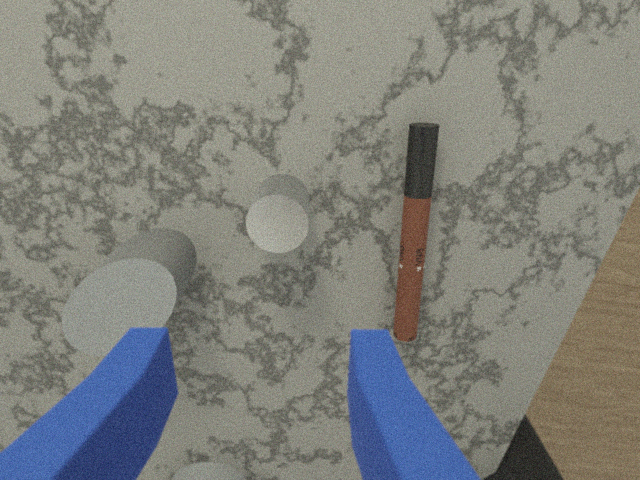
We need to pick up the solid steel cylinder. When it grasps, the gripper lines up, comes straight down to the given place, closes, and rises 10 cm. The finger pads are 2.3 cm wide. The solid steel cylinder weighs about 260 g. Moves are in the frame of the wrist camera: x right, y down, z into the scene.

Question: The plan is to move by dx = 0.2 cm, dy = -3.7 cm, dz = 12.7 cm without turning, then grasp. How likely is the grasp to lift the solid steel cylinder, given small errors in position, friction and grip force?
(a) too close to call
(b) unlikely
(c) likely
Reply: a
